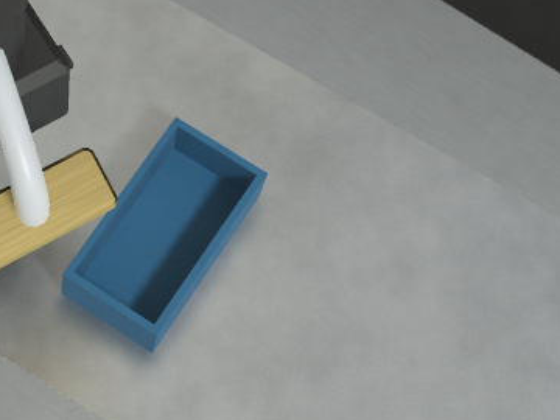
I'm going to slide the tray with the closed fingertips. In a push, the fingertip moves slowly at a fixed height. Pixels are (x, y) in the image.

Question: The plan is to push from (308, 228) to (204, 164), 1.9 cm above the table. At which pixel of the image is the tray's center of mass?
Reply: (163, 236)

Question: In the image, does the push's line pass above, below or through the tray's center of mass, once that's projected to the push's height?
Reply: Above it

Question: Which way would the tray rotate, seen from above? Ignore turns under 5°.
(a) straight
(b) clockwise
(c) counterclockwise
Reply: c
